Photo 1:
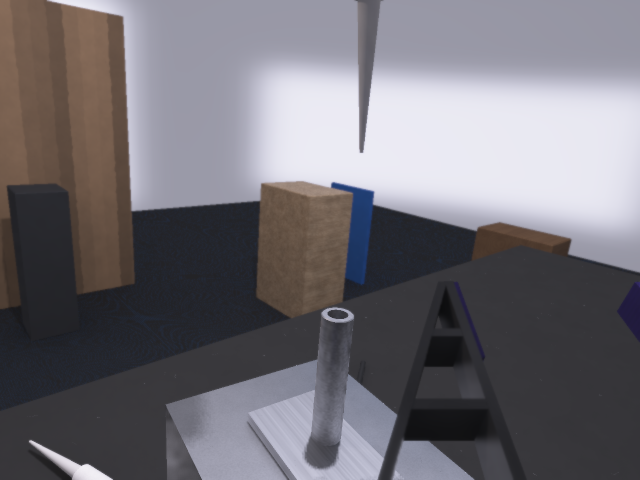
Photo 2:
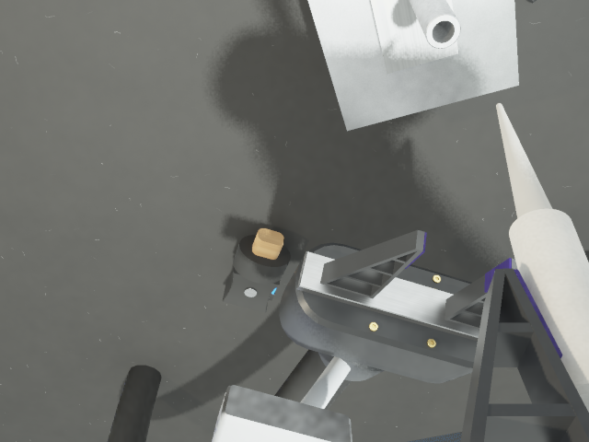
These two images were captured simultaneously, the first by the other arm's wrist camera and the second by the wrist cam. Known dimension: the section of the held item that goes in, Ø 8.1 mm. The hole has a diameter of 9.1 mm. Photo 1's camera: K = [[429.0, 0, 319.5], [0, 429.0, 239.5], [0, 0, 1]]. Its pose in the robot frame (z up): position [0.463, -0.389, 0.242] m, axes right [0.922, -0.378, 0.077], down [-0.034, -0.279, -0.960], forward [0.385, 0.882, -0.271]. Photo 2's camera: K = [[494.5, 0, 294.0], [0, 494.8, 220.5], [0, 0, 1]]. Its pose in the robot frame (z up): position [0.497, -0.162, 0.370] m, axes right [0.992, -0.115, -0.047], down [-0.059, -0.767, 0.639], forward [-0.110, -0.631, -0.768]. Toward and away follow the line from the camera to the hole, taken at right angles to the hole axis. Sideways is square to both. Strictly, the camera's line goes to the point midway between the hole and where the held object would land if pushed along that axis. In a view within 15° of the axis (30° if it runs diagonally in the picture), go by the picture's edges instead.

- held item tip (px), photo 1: (361, 152)
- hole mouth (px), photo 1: (337, 314)
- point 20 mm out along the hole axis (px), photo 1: (342, 270)
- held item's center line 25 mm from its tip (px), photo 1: (364, 85)
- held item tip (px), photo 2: (498, 105)
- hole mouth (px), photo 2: (443, 32)
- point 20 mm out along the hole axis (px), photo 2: (453, 50)
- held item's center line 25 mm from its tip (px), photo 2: (514, 154)
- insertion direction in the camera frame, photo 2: [0.05, -0.64, 0.77]
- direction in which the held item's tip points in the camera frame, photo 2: [0.13, -0.68, 0.72]
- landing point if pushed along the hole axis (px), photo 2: (453, 28)
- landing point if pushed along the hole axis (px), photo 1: (345, 312)
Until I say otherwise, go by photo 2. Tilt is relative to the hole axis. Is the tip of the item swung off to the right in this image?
Yes.
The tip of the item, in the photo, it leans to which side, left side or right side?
right
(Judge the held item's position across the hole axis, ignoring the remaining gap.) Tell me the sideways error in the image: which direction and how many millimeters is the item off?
Right, 4 mm
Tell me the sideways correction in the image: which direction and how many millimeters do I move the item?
Left, 4 mm
